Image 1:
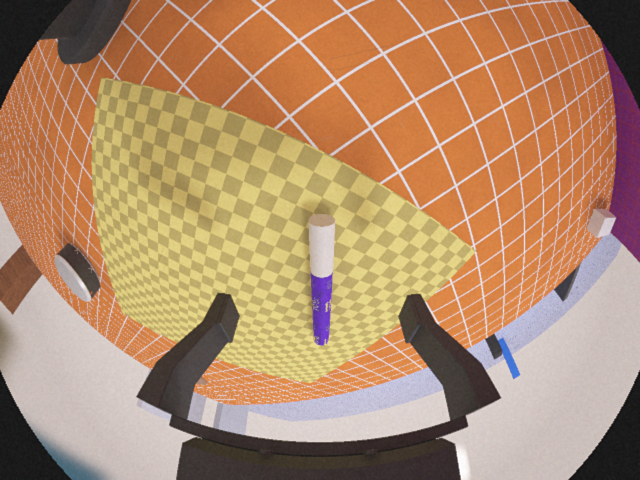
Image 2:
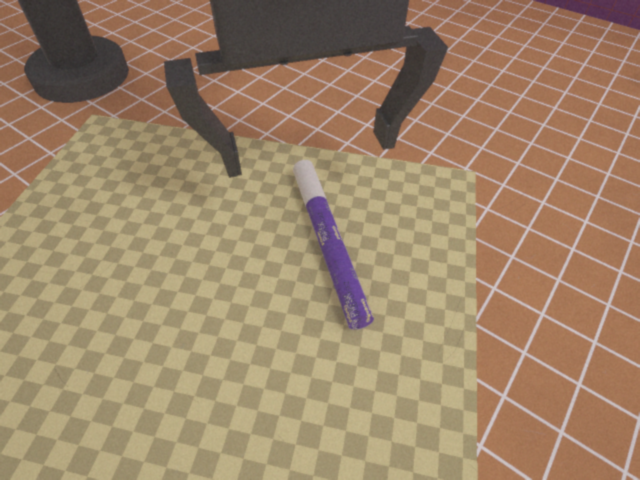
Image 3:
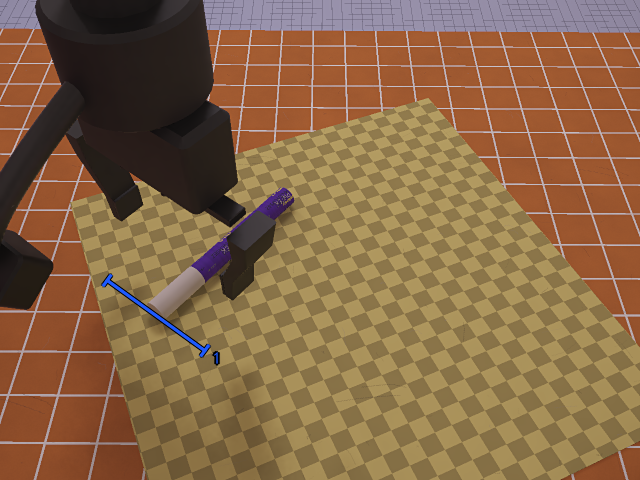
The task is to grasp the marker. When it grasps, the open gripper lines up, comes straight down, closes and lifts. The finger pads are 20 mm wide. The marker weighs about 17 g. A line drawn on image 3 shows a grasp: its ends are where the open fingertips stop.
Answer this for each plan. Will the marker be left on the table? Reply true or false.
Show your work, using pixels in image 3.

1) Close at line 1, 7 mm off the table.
Open fingertips: [107, 280] and [204, 350]
Way in: clear.
The fingers overlap it by 9 mm from their tips.
Width at the pads: 15 mm
Once gripped, the pads press on it head-on.
Weight: about 17 g
Center of mass: [225, 250], 67 mm horizontally from the middle of where it's gripped
The pads can hold that.
Answer: false
